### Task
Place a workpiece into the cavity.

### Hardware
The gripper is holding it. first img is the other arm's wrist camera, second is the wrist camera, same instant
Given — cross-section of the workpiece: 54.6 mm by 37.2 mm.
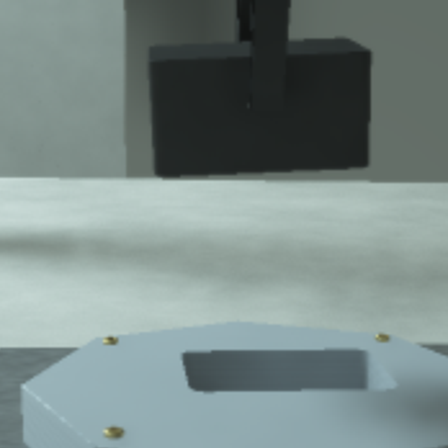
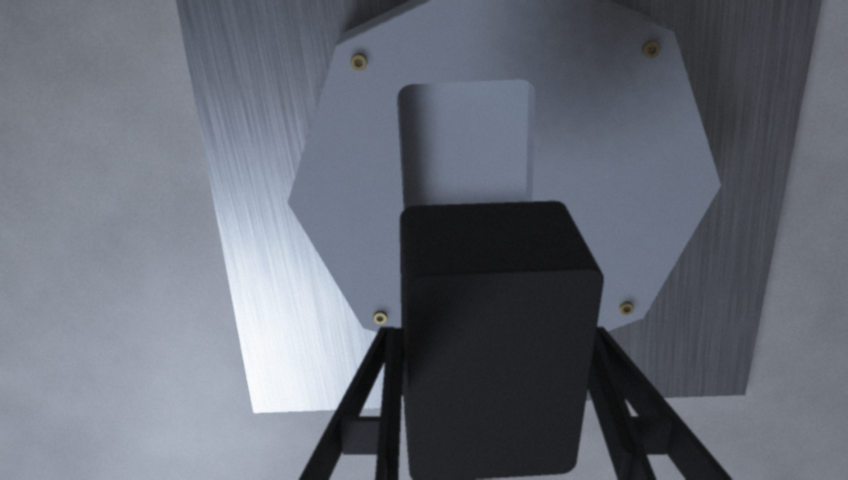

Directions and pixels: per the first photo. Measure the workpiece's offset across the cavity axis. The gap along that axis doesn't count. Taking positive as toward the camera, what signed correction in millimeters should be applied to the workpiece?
-1 mm
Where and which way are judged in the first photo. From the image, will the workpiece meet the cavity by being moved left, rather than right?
No
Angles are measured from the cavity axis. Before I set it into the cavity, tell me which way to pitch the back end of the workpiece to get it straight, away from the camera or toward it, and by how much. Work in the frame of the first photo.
Away from the camera by 5°
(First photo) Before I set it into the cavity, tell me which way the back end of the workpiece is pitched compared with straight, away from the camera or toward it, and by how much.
Toward the camera by 5°
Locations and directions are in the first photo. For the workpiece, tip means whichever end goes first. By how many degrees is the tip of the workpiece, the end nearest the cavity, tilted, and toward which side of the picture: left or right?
3° to the right
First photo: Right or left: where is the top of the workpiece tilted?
left
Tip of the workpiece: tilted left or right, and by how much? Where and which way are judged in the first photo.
Right by 3°
